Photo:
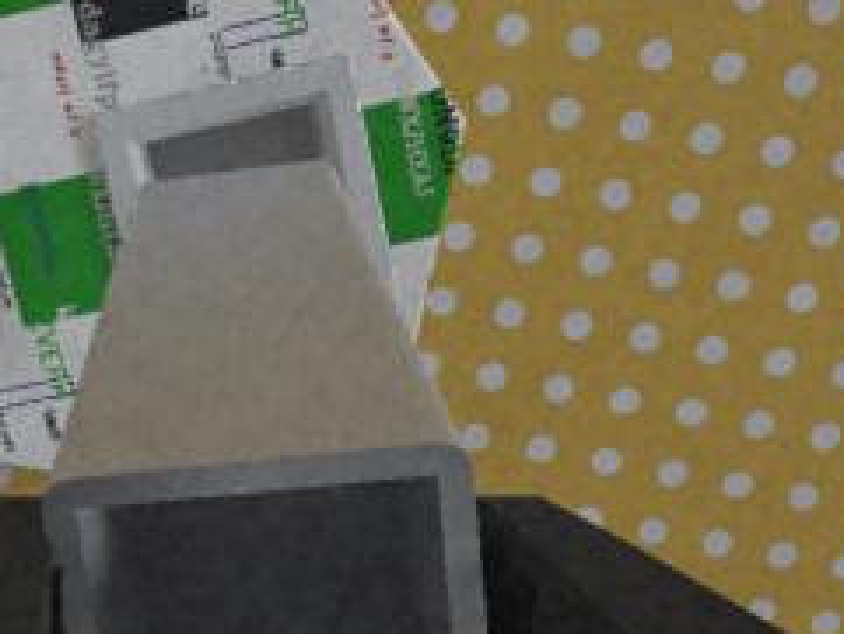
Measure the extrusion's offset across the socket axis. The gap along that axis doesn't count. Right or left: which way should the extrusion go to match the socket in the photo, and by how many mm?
Right, 2.0 mm
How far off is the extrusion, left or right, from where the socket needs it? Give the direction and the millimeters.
2.0 mm left
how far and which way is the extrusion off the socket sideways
2.0 mm left
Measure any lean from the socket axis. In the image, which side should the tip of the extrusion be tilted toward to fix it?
Left
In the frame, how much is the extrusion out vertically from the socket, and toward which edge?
2.0 mm, toward the bottom edge
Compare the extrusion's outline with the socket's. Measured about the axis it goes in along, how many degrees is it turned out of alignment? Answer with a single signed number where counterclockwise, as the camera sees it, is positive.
-5.4 degrees
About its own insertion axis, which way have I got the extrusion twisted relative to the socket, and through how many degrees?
Clockwise, through 5.4 degrees.
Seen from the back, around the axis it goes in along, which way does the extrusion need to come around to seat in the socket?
Counterclockwise
